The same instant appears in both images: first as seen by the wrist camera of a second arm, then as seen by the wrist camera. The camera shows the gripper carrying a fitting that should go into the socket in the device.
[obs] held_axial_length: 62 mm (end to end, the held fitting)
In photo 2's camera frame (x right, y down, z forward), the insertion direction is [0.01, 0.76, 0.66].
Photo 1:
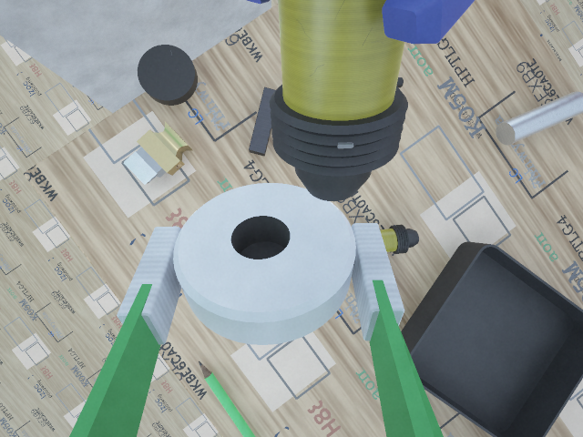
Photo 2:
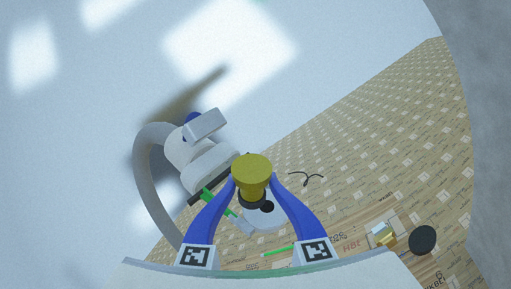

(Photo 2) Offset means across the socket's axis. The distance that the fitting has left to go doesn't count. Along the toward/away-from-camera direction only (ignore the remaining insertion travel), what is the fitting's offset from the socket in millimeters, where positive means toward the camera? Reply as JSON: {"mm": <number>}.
{"mm": 13.5}
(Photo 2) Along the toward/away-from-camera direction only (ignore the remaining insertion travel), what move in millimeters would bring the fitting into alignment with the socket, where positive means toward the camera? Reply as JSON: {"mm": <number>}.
{"mm": -13.5}
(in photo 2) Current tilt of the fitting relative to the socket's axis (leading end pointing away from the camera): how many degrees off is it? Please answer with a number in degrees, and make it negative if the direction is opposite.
-1
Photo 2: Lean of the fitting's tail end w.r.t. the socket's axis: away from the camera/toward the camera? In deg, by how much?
1 deg away
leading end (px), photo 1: [331, 184]
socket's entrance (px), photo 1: [260, 236]
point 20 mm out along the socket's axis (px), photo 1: [255, 190]
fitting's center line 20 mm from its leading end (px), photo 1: [336, 114]
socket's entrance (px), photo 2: [266, 206]
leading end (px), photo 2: [252, 204]
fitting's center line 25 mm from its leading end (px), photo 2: [251, 191]
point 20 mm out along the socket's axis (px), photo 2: [267, 197]
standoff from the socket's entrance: 26.3 mm
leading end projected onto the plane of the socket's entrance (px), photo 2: [252, 215]
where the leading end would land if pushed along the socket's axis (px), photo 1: [325, 248]
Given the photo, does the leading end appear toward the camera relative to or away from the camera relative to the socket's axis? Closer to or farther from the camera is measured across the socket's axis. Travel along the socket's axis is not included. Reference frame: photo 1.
toward
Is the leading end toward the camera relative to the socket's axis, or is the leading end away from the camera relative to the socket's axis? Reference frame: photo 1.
toward
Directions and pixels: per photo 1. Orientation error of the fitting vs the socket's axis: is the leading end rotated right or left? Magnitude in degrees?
1 deg right
